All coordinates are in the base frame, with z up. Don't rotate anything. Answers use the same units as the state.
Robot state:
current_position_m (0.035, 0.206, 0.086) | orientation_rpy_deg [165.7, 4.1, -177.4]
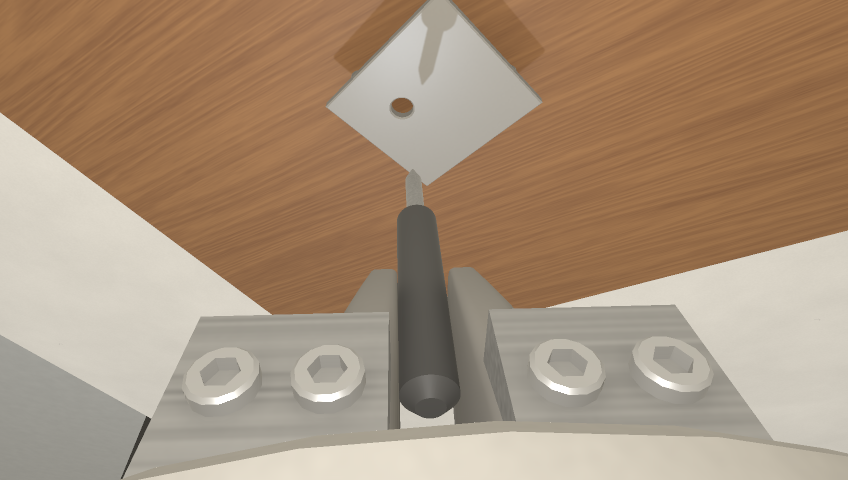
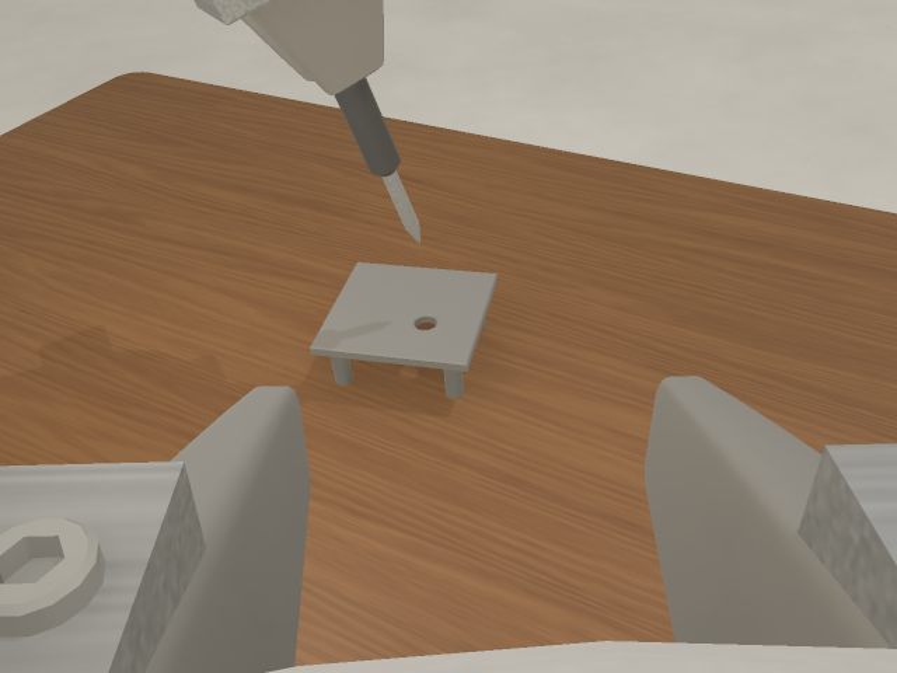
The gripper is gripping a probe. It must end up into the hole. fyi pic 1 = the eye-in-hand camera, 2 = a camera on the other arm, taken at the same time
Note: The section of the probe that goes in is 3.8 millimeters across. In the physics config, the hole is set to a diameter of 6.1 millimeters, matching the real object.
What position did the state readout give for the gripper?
(0.035, 0.206, 0.086)
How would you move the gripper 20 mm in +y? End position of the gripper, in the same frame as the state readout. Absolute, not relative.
(0.035, 0.226, 0.086)
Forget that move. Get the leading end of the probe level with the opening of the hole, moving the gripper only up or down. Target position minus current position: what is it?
(0.000, 0.000, -0.023)
